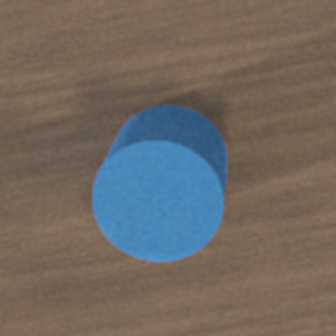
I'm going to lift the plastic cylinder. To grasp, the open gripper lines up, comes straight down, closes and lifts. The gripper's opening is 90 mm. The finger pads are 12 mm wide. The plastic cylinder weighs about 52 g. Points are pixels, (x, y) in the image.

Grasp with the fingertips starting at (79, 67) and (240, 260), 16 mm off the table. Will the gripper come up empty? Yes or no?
No
